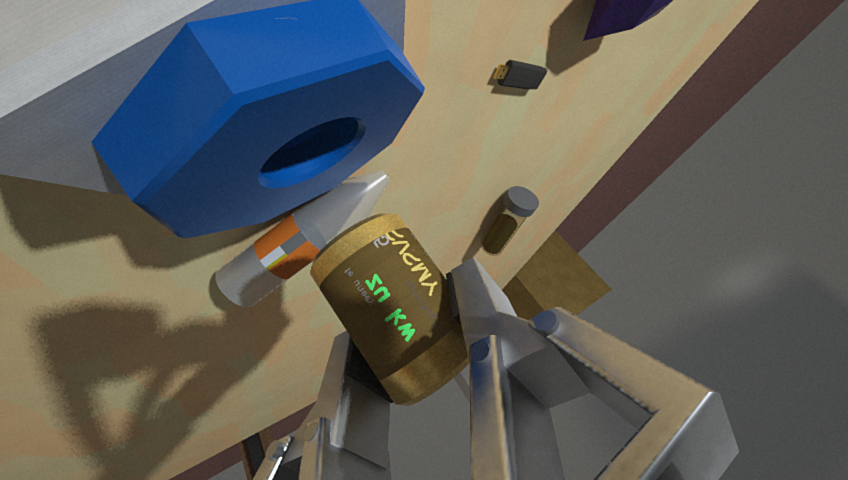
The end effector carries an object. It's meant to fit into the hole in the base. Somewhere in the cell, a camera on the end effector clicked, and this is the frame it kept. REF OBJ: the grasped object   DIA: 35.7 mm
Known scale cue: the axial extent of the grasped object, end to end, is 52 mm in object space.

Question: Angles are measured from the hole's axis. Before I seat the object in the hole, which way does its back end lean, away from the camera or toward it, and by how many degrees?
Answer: Toward the camera, by 12 degrees.
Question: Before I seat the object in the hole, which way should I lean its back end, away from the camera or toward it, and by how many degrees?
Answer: Away from the camera, by 12 degrees.
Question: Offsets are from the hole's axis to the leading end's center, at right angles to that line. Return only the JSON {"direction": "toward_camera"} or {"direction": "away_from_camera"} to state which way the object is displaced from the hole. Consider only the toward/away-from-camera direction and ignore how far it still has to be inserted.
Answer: {"direction": "toward_camera"}
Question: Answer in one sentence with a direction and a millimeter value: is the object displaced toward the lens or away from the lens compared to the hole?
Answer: It is displaced 3.2 mm toward the lens.
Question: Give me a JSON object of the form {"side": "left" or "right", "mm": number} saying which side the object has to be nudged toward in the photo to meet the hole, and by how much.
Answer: {"side": "right", "mm": 5.2}
